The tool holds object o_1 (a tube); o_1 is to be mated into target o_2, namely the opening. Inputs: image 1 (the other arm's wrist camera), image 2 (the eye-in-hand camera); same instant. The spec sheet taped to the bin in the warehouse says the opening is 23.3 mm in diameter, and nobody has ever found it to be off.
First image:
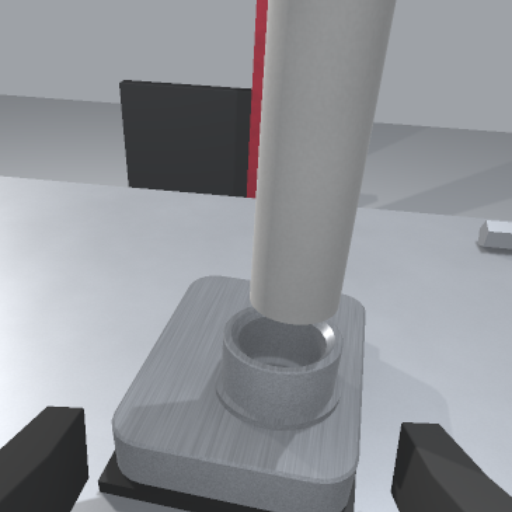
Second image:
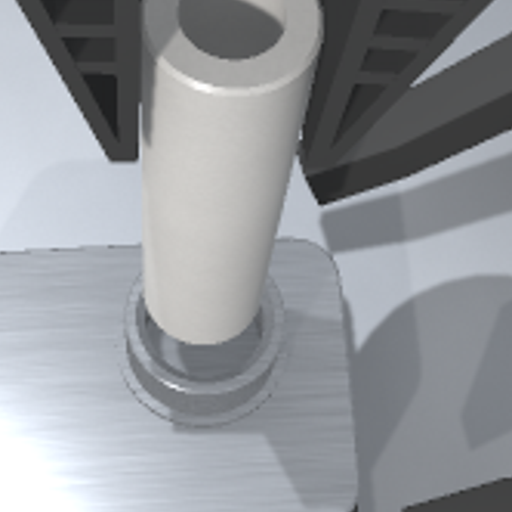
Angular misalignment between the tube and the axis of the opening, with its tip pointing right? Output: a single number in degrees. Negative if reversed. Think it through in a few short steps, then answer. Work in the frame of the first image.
Tip at (294, 299)
50 mm back along its center line: (321, 75)
If it were straight, that would be at (321, 75)
The difference has a component of 0.0 px left
At about 5.28 px/mm, that's 0.0 / 5.28 = 0.0 mm
Its back end leans asin(0.0 / 50) = 0° that way
So: 0
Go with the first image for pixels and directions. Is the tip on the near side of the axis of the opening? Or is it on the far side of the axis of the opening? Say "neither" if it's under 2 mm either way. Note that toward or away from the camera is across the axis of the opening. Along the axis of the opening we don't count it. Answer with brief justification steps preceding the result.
The first image: tip at (294, 299), opening at (283, 334)
The second image: tip at (202, 288), opening at (205, 316)
Let g be the gap along the axis, d the offset away from the first image's camera, and s the offset to the right in the first image
s ≈ 1.8 mm
In the first image it looks 9.0 mm out along the axis: 0.81 g + 0.58 d = 9.0
In the second image it looks -1.1 mm across the axis (right is positive): -0.97 d - 0.26 s = -1.1
Solving: g = 10.6 mm, d = 0.7 mm
So: neither
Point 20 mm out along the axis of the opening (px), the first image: (290, 266)
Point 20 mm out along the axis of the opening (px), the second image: (210, 277)
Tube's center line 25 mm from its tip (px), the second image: (208, 233)
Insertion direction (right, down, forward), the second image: [0.00, 0.24, 0.97]
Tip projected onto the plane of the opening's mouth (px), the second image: (200, 308)
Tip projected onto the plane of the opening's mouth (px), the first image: (289, 333)
